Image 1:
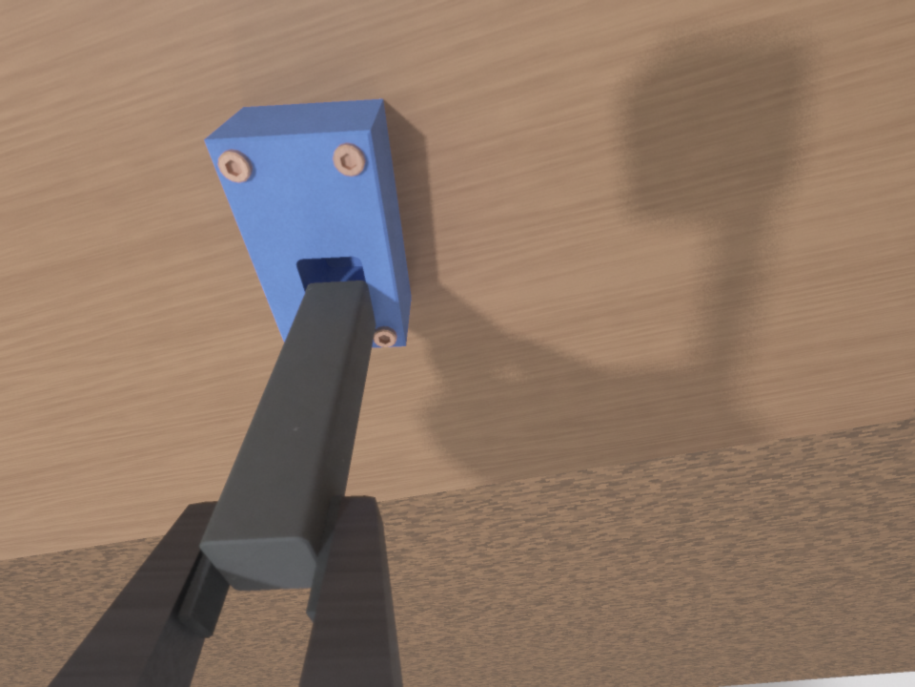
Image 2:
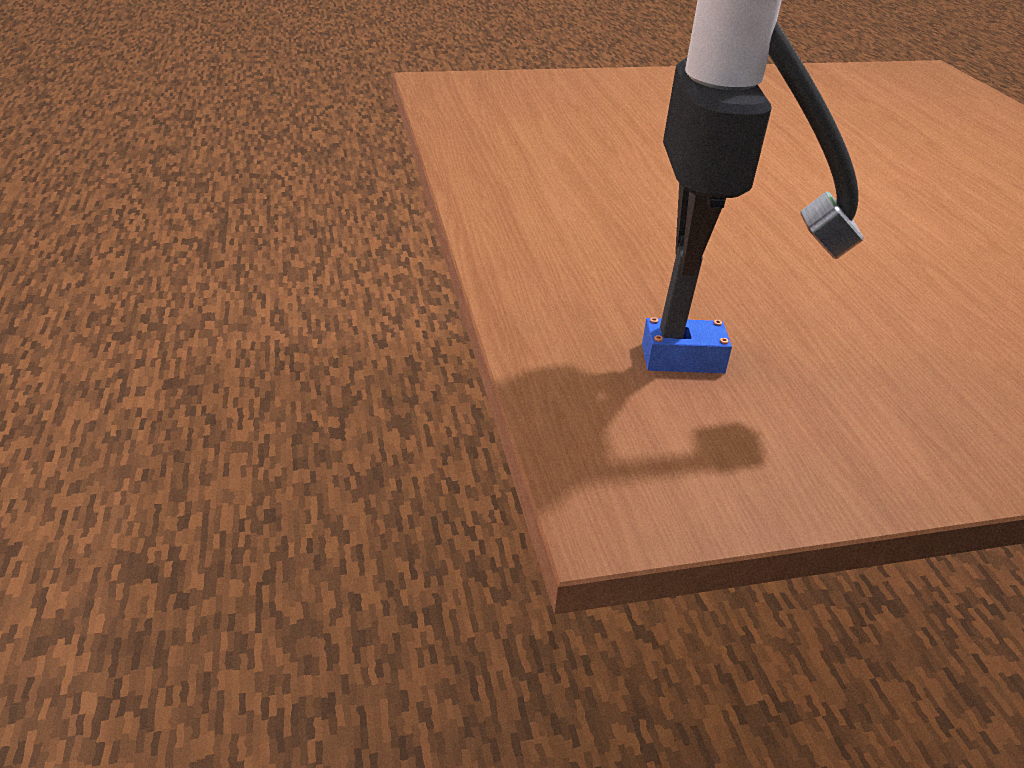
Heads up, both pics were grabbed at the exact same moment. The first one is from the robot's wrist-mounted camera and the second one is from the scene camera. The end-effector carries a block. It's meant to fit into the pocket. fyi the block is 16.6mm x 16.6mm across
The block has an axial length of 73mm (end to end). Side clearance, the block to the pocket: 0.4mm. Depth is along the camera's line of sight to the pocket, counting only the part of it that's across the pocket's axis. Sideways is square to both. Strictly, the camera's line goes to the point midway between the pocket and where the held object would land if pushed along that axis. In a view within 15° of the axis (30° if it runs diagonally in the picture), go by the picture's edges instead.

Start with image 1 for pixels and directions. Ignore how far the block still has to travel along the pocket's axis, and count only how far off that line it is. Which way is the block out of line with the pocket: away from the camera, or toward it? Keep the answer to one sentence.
It is out of line away from the camera.
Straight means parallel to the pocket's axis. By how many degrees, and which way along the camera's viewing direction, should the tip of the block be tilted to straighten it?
2.1° toward the camera
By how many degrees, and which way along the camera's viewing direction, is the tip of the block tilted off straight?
2.1° away from the camera
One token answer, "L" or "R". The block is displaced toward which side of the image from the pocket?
R
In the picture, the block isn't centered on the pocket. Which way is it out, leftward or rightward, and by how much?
Rightward, 3.7 mm
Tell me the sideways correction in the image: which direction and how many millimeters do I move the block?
Left, 3.7 mm
